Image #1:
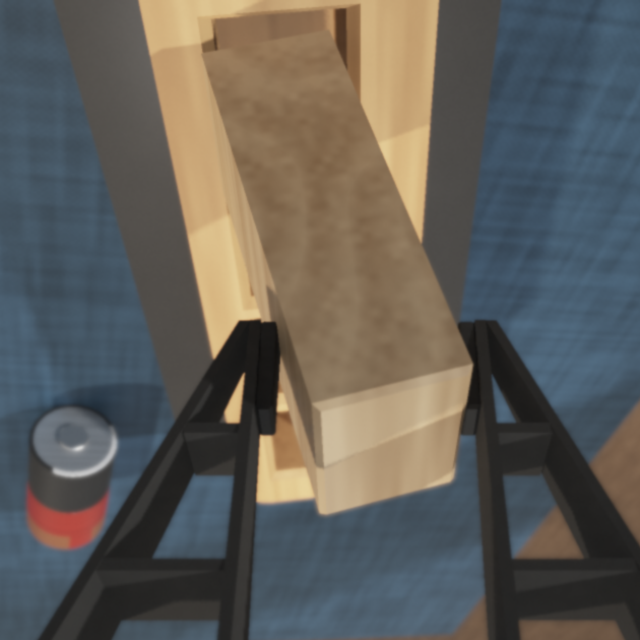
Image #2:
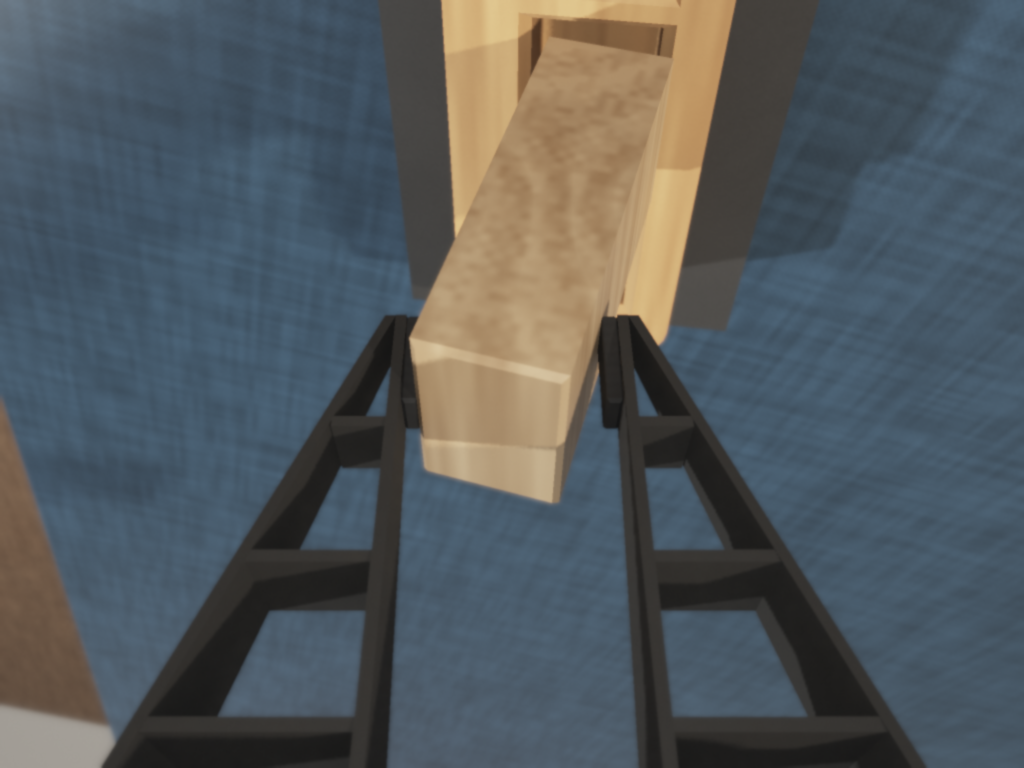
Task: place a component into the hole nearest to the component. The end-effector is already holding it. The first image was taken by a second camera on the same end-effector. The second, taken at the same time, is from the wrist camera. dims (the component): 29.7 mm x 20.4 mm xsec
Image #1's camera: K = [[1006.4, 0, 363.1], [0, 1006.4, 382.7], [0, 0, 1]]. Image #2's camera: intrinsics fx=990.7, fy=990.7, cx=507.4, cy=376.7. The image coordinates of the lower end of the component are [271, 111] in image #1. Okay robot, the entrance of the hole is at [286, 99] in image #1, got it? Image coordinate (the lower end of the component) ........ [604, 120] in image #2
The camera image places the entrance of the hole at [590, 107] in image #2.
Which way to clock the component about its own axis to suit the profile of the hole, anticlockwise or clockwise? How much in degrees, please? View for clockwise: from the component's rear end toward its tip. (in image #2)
0 deg
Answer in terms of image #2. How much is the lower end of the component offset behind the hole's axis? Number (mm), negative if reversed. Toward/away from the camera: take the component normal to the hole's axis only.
0.0
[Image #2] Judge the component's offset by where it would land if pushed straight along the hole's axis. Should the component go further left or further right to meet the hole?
left
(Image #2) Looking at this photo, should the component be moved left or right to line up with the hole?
It should be moved left.
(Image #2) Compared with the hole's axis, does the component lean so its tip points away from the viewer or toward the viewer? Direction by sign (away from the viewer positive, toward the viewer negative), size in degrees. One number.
1
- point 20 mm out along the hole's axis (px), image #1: [297, 182]
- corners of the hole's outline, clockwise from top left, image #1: [211, 26], [347, 15], [349, 161], [232, 172]
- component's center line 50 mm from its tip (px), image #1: [354, 346]
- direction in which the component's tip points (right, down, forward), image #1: [-0.28, -0.80, 0.52]
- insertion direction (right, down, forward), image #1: [-0.13, -0.82, 0.56]
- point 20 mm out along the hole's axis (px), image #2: [579, 186]
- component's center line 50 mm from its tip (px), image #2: [524, 333]
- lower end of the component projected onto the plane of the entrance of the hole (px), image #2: [605, 109]
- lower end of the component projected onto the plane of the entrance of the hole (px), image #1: [269, 100]
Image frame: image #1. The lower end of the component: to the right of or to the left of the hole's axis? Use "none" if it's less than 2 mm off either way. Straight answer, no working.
left
